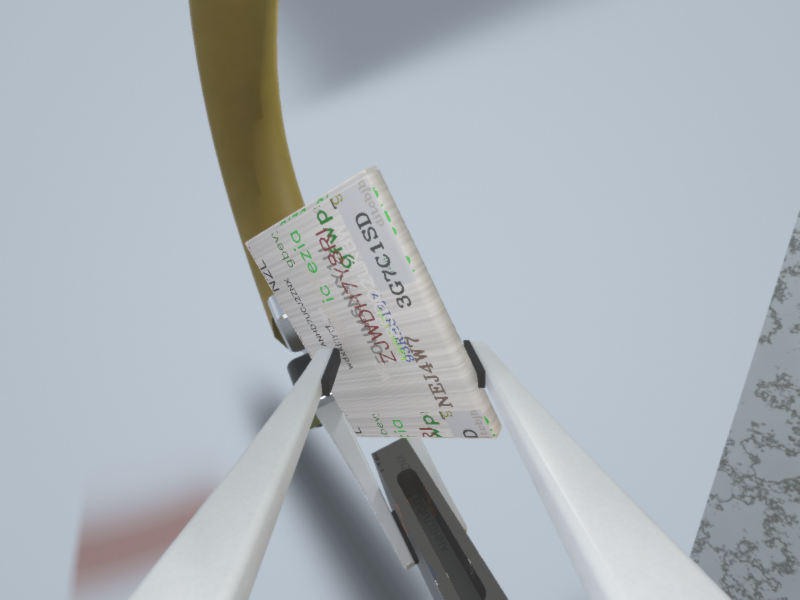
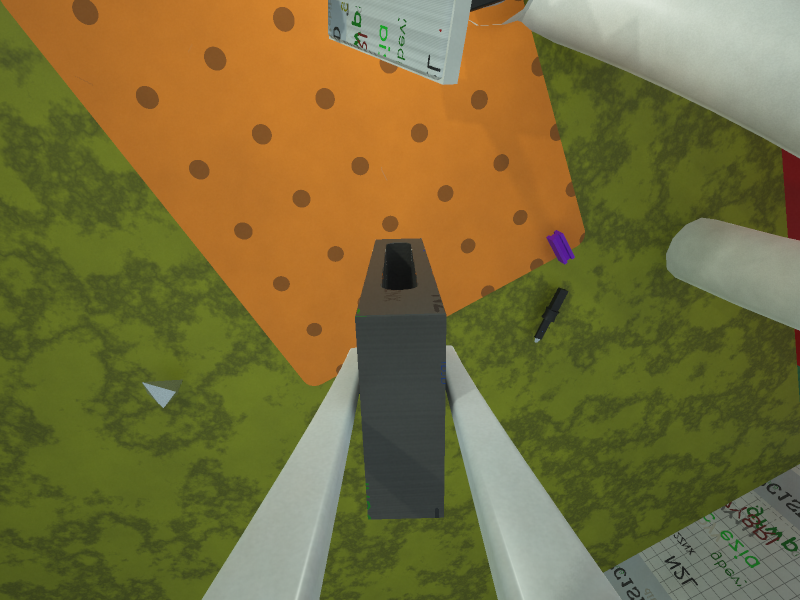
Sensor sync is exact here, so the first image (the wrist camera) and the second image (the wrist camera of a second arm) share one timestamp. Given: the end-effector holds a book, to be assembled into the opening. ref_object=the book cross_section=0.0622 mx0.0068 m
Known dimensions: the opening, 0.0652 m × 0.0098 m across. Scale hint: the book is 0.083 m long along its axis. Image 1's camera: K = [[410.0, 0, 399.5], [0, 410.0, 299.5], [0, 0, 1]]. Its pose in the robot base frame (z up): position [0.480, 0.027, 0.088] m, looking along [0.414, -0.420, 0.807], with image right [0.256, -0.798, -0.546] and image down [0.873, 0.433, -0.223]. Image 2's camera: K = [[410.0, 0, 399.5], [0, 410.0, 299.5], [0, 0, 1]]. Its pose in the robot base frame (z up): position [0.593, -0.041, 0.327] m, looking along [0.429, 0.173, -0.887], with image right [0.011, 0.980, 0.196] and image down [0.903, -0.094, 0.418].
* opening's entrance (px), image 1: (435, 527)
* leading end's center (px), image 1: (421, 433)
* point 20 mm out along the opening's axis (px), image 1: (427, 499)
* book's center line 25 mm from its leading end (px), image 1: (388, 372)
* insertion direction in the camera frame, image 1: [0.20, 0.84, 0.51]
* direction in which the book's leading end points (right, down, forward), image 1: [0.44, 0.87, 0.22]
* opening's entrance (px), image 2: (398, 260)
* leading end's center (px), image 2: (383, 57)
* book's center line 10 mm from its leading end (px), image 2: (386, 17)
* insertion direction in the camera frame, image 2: [0.02, 0.95, 0.32]
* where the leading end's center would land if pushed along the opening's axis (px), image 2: (389, 258)
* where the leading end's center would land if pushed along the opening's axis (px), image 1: (446, 531)
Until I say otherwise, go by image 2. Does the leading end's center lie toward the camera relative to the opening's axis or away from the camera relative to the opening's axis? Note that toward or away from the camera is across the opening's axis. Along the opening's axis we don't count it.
away
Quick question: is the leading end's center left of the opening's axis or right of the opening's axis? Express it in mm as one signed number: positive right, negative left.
-3.0
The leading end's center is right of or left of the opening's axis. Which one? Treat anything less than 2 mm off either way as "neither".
left
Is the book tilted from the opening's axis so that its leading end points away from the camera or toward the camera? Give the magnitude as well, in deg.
away, 21 degrees
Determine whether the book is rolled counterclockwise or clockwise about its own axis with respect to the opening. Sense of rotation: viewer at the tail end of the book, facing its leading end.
counterclockwise
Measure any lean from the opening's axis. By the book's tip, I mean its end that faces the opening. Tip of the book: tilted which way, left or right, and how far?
7° to the left
